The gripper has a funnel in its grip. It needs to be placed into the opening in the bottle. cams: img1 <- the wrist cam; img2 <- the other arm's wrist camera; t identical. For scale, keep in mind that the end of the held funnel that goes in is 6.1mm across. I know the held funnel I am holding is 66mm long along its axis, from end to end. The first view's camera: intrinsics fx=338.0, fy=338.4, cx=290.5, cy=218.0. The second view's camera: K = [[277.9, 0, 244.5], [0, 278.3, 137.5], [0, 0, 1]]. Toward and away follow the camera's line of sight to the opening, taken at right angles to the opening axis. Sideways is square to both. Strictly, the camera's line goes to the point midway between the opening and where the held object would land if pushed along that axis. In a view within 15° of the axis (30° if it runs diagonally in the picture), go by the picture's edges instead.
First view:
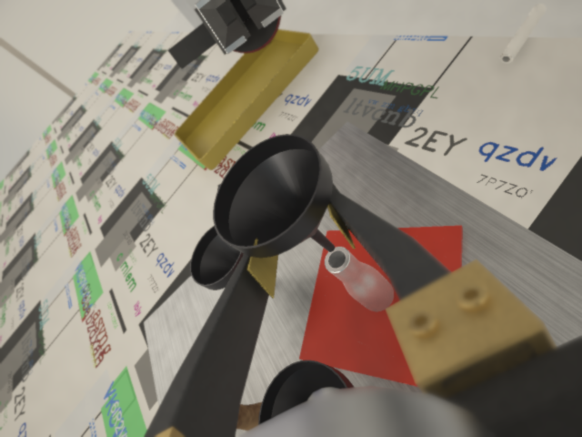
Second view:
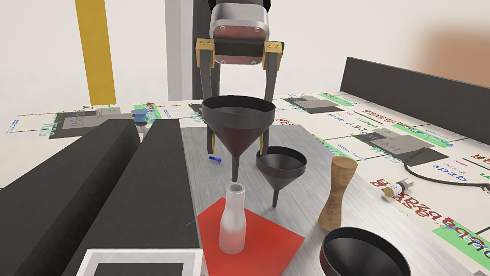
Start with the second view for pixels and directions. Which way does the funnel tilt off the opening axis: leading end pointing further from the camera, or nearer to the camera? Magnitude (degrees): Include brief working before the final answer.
If it were straight, the funnel would be seen about 57° from end-on
It's seen about 60° from end-on
Its tail end leans 60 - 57 = 3° further from the camera, so its leading end points nearer to the camera
Answer: nearer, 3 deg
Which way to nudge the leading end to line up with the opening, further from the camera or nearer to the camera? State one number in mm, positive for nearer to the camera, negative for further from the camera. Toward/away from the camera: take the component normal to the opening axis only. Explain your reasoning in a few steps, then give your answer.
The second view: leading end at (234, 180), opening at (236, 187)
The first view: leading end at (331, 248), opening at (336, 259)
Let g be the gap along the axis, d the offset away from the second view's camera, and s the offset to the right in the second view
s ≈ -1.8 mm
In the second view it looks 5.7 mm out along the axis: 0.83 g + 0.56 d = 5.7
In the first view it looks 6.4 mm out along the axis: 0.58 g - 0.75 d + 0.3 s = 6.4
Solving: g = 8.6 mm, d = -2.6 mm
Answer: -2.6
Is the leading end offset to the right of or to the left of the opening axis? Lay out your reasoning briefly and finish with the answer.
Leading end at (234, 180), opening at (236, 187)
Gap along the axis ≈ 8.7 mm
Pushed straight in, it lands at (233, 189)
Its miss has a component of 2.1 px to the left
Scale that way ≈ 1.18 px/mm
Offset = 2.1 / 1.18 = 1.8 mm
Answer: left
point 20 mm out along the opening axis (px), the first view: (320, 244)
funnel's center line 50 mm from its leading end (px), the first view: (282, 205)
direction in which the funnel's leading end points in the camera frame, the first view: [0.52, 0.45, 0.73]
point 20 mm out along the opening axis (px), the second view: (237, 167)
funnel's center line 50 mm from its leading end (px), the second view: (237, 123)
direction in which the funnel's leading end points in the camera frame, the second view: [-0.07, 0.93, 0.37]
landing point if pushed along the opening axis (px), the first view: (337, 254)
